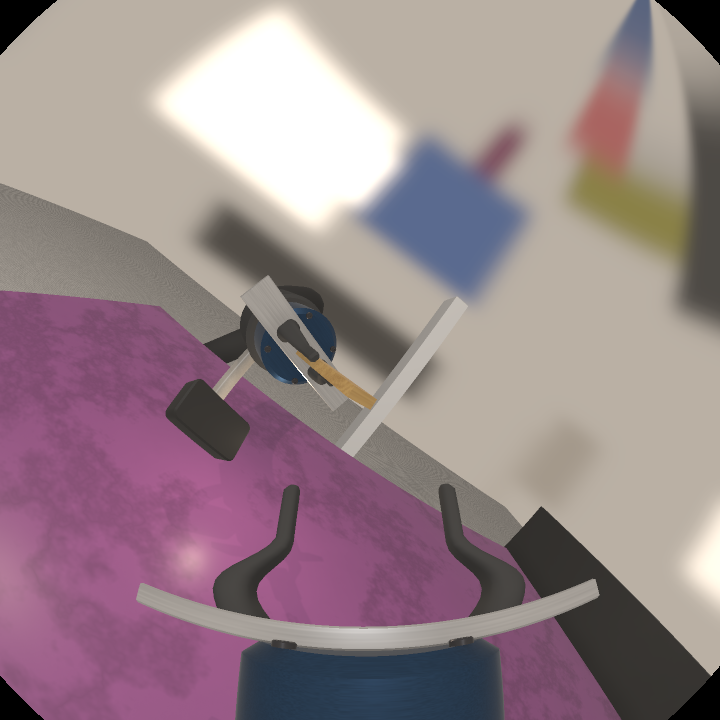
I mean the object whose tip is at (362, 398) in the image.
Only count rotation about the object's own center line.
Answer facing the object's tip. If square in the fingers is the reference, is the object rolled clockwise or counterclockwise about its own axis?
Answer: counterclockwise

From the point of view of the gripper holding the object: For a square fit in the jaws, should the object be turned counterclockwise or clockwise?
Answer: counterclockwise

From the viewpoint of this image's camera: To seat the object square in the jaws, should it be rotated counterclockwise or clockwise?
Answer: clockwise

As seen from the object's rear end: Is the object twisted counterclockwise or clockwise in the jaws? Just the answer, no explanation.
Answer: clockwise
